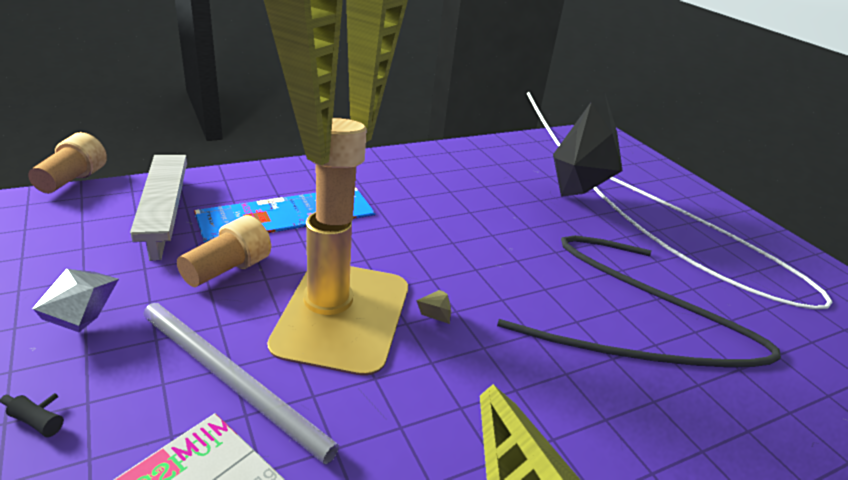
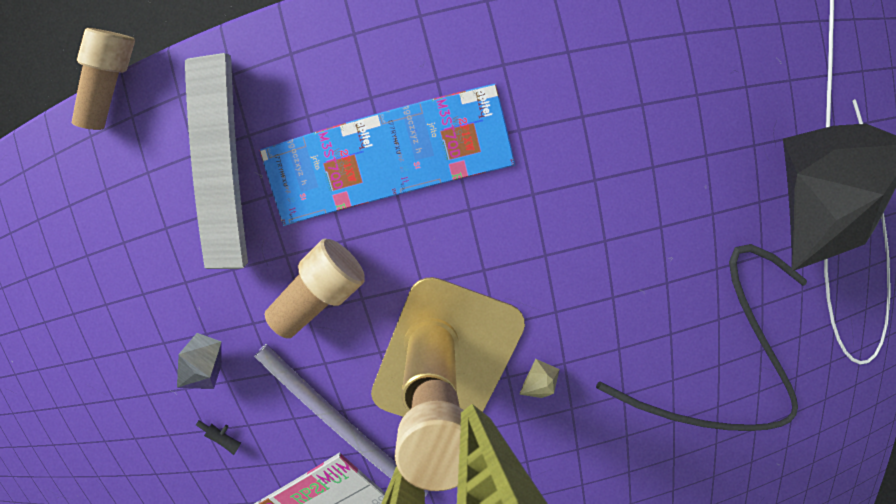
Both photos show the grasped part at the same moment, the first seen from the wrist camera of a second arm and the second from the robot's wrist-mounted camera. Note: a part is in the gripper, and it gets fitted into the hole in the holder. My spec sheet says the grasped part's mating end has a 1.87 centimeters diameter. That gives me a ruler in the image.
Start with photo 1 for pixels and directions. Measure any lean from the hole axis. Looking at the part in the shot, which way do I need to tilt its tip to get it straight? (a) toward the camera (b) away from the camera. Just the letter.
b
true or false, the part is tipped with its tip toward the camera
true
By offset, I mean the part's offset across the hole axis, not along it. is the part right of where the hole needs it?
yes
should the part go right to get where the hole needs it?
no
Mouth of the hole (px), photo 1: (329, 220)
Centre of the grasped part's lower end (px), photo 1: (334, 217)
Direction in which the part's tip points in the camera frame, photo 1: [-0.08, 0.91, 0.41]
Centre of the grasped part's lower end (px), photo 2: (435, 400)
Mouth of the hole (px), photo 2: (429, 397)
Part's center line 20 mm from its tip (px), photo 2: (436, 422)
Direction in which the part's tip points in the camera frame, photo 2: [-0.02, -0.13, 0.99]
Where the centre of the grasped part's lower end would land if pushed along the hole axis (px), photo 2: (435, 398)
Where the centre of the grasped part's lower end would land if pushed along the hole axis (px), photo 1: (334, 220)
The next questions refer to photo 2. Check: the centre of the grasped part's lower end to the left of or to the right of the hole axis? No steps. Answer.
Right
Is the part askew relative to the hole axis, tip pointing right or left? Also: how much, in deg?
1 degree left
